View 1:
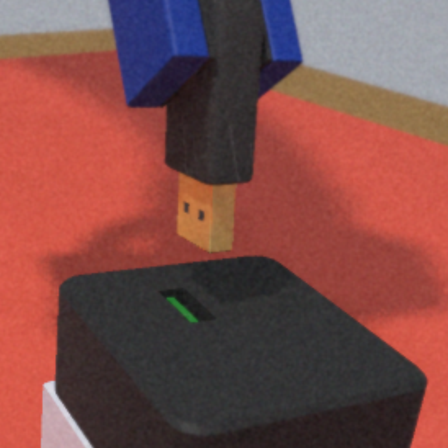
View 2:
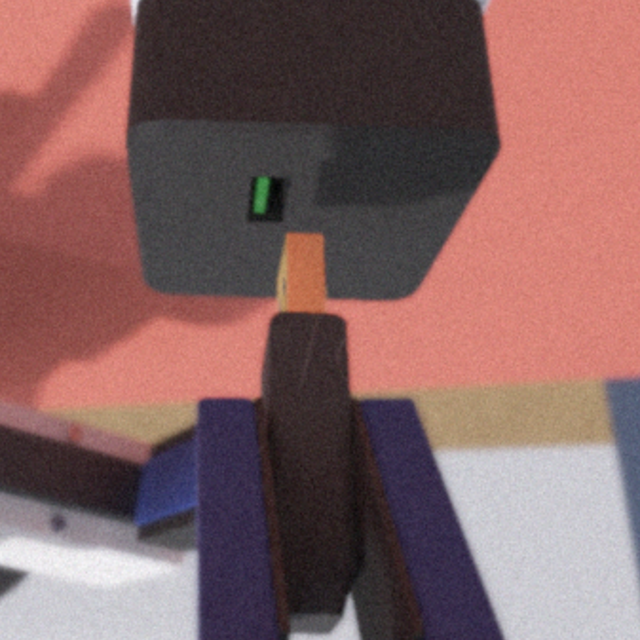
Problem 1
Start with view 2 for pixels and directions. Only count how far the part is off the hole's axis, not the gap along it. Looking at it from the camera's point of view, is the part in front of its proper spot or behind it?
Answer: front
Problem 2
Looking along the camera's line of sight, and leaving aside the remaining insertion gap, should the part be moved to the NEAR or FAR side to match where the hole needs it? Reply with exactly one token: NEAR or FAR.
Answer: FAR
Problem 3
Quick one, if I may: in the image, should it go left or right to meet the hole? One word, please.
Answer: left
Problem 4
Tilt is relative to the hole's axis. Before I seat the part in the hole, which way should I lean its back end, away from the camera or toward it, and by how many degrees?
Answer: Away from the camera, by 6.6 degrees.
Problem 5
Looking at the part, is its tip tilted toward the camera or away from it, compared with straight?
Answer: away
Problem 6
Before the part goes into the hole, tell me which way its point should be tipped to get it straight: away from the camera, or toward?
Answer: Toward
